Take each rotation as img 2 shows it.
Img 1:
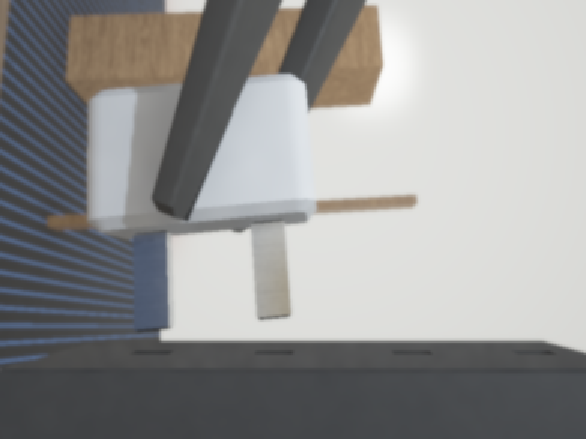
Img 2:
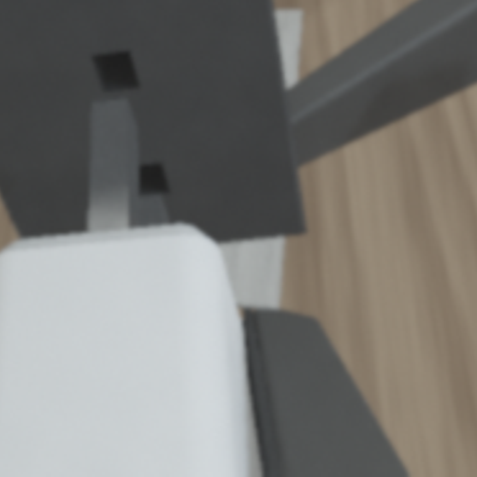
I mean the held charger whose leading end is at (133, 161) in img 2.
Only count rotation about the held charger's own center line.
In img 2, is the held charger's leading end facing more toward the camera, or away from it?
away
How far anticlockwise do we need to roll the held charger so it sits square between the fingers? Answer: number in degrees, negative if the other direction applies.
-11
